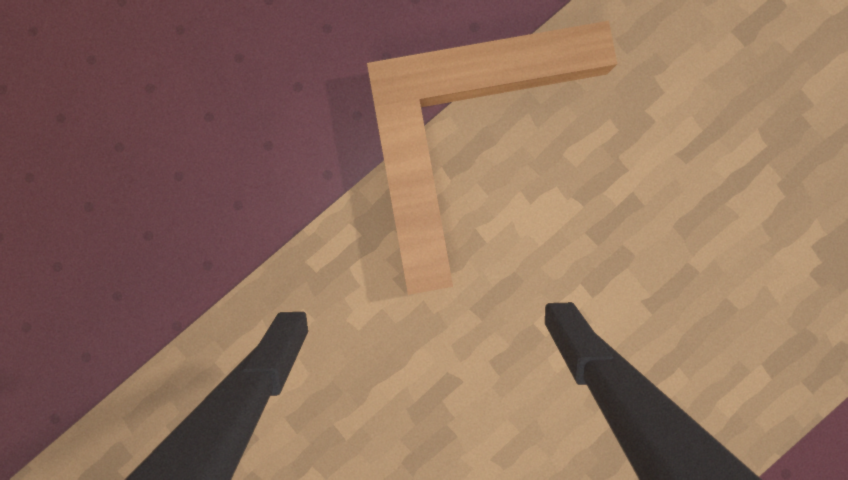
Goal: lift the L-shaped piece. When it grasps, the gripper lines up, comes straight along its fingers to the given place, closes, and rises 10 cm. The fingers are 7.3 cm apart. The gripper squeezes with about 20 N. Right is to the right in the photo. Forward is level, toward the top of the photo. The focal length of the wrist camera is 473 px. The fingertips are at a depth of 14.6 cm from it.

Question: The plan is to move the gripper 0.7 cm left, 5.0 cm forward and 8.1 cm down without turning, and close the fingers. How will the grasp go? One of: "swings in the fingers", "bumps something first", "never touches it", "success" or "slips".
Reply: success
